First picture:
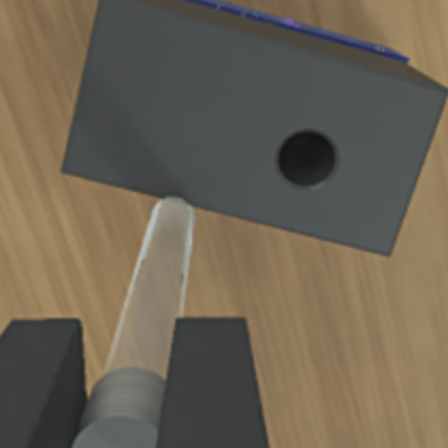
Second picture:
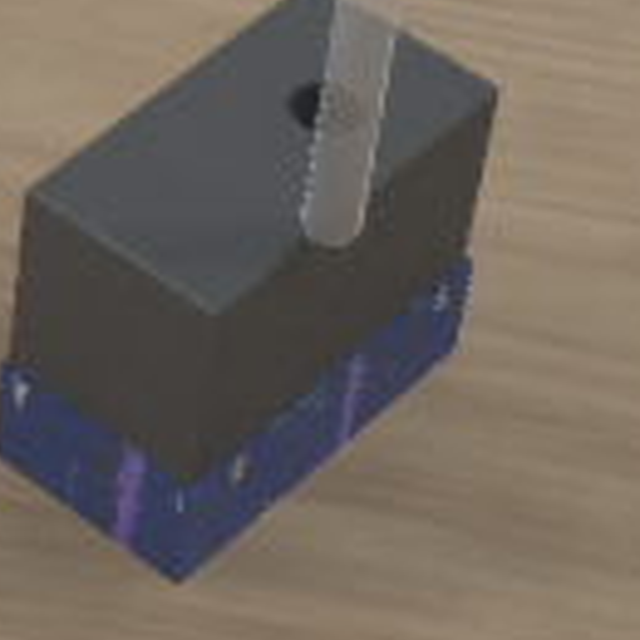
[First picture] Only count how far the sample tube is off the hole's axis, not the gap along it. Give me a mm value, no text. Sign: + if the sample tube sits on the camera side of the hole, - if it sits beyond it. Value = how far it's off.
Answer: -11.4
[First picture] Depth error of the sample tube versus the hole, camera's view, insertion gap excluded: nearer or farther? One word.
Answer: farther
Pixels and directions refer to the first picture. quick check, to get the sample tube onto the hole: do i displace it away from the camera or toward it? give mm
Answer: toward the camera, 11.4 mm
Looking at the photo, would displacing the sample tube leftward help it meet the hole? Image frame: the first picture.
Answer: No
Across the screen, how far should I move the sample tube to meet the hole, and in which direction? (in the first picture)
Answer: 31.6 mm to the right
